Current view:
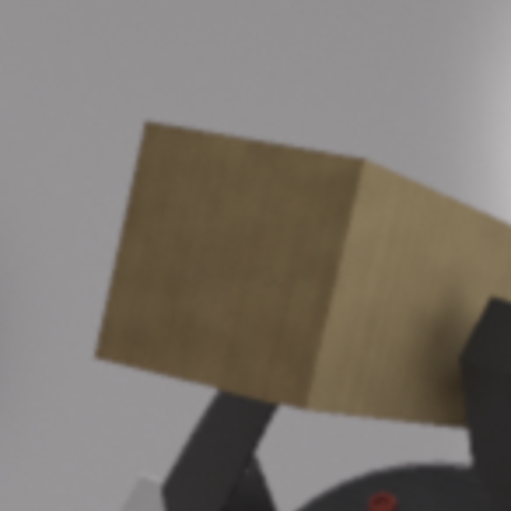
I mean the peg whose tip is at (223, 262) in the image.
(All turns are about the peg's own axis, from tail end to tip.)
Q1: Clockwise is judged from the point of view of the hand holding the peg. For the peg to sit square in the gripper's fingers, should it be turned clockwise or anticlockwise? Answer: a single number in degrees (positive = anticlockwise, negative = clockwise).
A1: 4

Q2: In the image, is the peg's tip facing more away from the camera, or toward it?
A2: Toward

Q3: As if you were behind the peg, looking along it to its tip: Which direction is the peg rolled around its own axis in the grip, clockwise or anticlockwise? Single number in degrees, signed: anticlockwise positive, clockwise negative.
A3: -4
